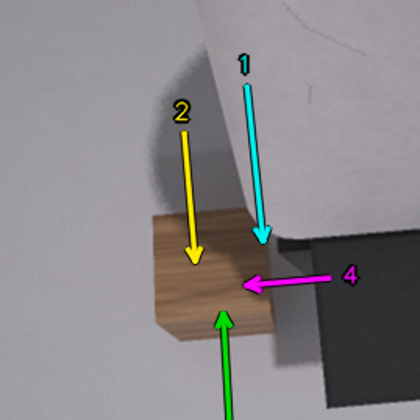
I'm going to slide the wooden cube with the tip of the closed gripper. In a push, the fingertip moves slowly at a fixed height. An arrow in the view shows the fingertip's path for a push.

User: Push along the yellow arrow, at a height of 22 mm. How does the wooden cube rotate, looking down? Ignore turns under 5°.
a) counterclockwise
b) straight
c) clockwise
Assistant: a
